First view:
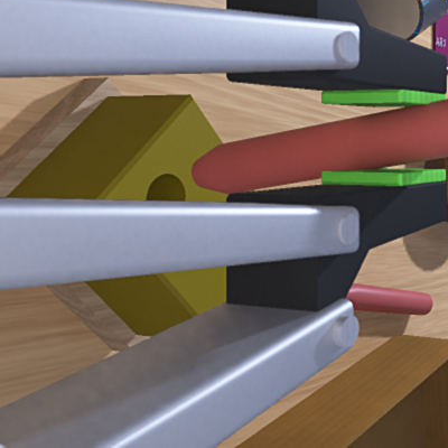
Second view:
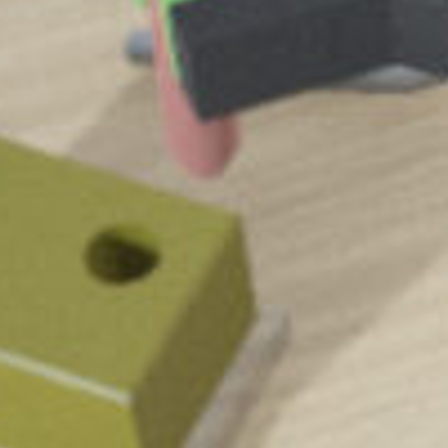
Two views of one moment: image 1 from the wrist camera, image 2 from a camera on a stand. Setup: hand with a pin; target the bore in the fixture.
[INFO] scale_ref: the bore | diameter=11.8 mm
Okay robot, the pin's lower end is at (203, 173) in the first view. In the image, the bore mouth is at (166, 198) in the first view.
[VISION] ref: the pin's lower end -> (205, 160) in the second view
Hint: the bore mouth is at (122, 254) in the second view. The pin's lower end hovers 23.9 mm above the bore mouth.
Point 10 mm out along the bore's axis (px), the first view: (199, 199)
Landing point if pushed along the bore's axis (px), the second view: (222, 256)
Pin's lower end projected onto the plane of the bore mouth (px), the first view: (118, 171)
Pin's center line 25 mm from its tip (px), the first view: (300, 155)
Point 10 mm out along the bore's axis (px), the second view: (114, 214)

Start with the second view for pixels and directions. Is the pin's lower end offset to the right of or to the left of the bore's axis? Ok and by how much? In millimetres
Right, 14 mm

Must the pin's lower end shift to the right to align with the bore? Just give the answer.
No
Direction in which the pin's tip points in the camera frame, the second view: [-0.11, 0.51, 0.86]
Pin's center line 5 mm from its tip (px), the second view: (203, 143)

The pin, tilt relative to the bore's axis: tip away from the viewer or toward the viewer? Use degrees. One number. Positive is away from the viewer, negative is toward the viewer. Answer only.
9

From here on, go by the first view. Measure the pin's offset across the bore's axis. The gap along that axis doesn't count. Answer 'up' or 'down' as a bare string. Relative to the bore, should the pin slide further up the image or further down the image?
down

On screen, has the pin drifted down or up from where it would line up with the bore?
Up

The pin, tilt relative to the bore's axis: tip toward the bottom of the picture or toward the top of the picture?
Down

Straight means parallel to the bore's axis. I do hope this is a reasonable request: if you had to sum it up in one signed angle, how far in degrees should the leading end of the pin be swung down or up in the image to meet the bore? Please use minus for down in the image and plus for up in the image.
+9°
